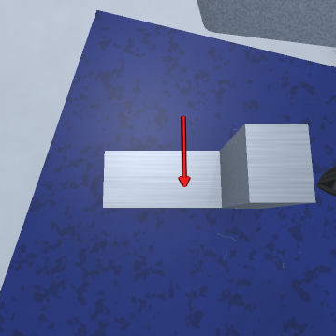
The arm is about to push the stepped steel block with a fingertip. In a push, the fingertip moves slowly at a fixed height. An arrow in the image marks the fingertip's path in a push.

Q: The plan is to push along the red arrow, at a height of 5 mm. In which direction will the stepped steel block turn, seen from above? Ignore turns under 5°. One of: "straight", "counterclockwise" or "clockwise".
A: counterclockwise
